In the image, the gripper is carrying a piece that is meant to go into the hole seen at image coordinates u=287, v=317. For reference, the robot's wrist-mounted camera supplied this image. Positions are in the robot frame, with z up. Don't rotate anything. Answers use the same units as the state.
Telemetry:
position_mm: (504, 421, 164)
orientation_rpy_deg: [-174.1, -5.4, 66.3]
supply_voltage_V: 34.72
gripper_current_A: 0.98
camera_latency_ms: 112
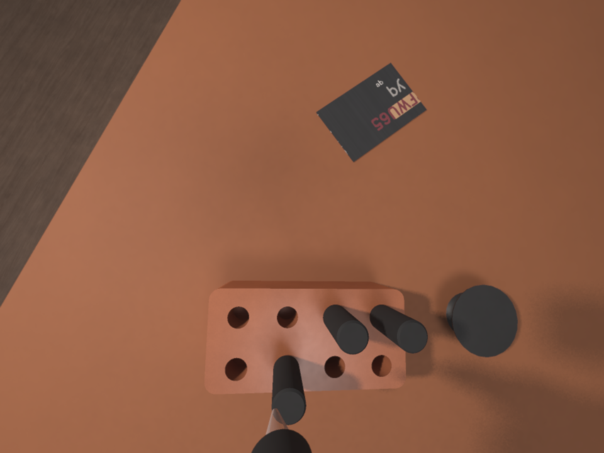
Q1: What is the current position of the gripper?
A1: (504, 421, 164)

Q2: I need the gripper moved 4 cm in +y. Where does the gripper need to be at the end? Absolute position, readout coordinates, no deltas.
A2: (504, 461, 164)
